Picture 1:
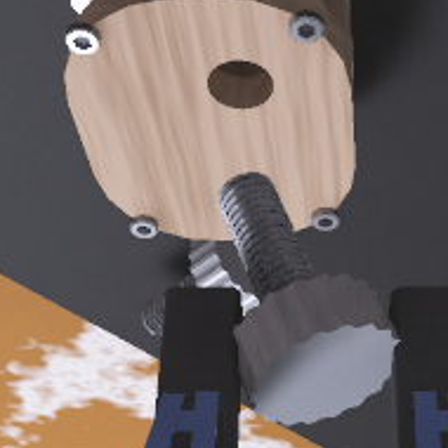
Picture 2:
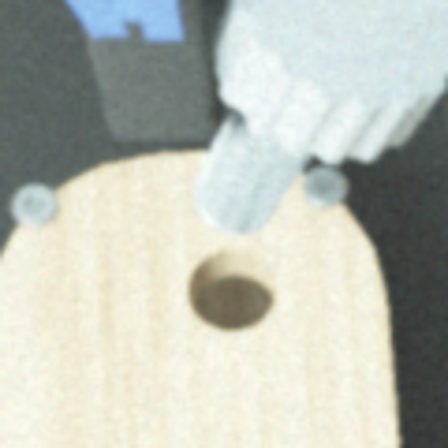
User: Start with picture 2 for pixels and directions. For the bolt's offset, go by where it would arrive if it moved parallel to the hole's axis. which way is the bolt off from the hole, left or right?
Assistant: right

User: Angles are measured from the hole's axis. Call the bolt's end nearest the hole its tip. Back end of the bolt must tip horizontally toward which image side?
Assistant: Left

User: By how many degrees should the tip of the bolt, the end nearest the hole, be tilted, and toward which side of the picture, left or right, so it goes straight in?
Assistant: 20° to the right
